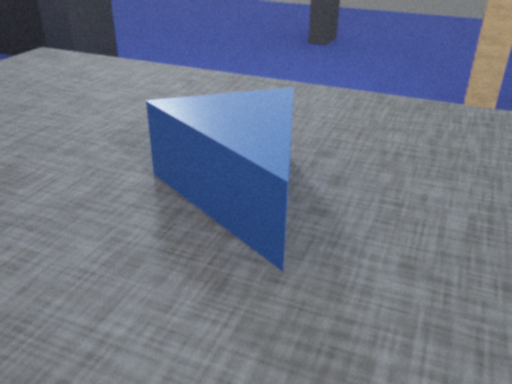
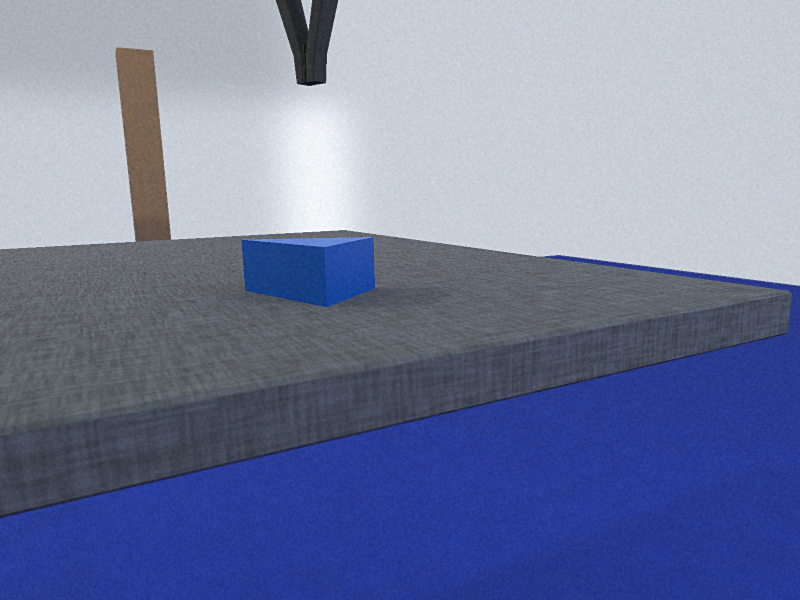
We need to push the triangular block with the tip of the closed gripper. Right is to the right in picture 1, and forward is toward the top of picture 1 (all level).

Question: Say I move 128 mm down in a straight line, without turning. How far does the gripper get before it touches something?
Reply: About 100 mm
